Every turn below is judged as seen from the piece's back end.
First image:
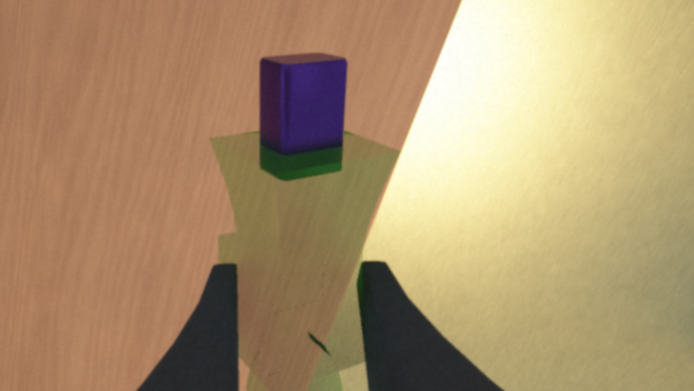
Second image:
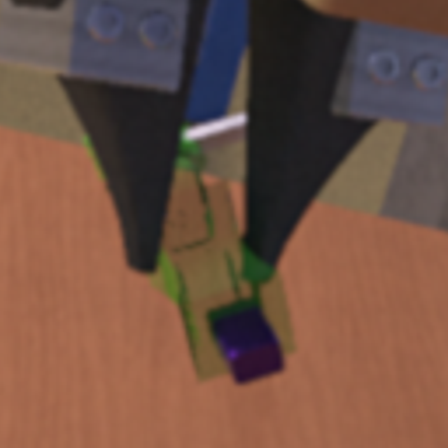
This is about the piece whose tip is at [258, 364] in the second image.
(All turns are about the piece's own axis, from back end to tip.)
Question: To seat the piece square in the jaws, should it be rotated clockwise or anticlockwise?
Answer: Anticlockwise
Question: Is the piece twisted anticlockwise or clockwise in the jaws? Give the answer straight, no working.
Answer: Clockwise
